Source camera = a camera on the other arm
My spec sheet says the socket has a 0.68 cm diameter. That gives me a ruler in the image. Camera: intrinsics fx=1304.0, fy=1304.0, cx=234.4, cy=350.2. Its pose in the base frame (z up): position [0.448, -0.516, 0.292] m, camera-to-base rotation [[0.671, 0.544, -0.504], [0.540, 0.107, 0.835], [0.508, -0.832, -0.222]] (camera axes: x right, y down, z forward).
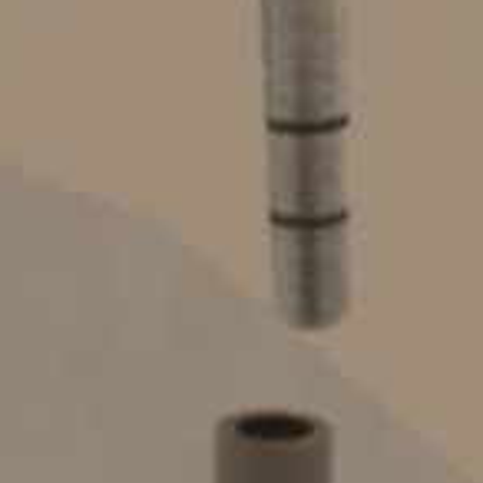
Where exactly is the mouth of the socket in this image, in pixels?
[274, 427]

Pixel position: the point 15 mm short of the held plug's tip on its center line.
[307, 143]

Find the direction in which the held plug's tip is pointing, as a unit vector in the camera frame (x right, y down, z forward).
[0.05, 0.91, 0.41]

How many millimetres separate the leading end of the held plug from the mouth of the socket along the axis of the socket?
9 mm

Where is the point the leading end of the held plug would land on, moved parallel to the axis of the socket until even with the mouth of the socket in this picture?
[308, 422]

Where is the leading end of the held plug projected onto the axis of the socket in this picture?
[277, 323]

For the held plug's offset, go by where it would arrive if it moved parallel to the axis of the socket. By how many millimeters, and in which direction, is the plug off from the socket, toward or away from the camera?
2 mm away from the camera

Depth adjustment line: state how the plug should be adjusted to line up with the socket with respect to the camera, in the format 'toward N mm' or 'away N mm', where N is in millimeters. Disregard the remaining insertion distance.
toward 2 mm

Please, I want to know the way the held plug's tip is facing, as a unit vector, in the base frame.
[0.32, 0.47, -0.82]

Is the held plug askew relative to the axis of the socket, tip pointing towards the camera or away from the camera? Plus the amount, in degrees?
9° away

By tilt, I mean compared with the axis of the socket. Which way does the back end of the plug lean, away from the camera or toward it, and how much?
Toward the camera, 9 degrees.

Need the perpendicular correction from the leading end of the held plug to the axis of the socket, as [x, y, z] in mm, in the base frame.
[-1.0, -2.8, -1.4]

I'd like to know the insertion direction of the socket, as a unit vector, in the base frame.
[0.38, 0.31, -0.87]

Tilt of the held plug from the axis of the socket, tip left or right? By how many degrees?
4° right

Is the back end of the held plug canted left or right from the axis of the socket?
Left

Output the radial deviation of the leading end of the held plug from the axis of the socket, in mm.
3
